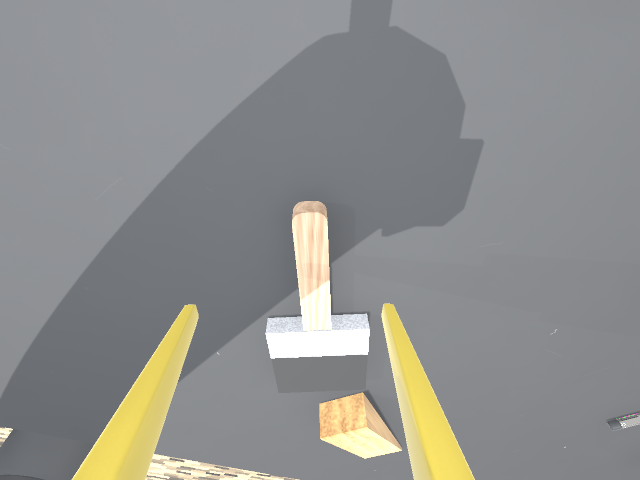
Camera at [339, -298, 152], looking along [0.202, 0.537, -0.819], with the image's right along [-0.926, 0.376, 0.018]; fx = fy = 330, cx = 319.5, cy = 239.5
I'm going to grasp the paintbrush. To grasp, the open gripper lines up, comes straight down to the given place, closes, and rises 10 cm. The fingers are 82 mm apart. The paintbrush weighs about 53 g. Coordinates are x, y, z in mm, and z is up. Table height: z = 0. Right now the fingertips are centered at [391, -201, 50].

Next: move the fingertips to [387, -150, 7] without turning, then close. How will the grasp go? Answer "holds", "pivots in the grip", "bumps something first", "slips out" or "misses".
holds
